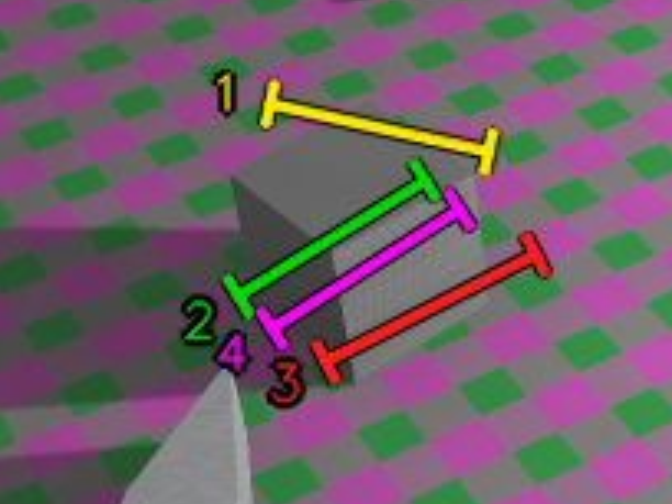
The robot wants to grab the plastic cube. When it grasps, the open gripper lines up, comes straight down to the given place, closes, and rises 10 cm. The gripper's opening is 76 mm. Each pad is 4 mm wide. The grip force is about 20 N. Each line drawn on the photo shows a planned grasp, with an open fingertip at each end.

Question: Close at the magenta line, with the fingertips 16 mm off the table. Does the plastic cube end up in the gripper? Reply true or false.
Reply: true
